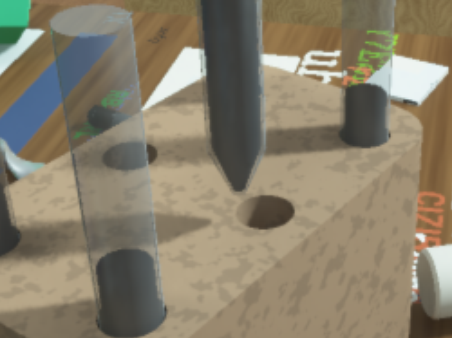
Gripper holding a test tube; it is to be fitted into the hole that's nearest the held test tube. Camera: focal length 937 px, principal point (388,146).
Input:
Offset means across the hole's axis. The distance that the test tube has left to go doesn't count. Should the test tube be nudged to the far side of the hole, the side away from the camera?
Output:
Yes
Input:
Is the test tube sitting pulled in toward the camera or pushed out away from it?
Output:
Pulled in toward the camera, 2 mm.
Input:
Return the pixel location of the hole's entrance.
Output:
(265,211)
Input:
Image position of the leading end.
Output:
(239,191)
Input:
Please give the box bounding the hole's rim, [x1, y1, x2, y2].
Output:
[235, 195, 294, 229]
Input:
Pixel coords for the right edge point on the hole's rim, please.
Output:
(294,210)
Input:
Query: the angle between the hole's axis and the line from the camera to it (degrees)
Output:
54.5
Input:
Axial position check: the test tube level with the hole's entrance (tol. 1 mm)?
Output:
No
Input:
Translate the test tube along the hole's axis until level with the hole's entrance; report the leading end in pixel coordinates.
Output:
(240,218)
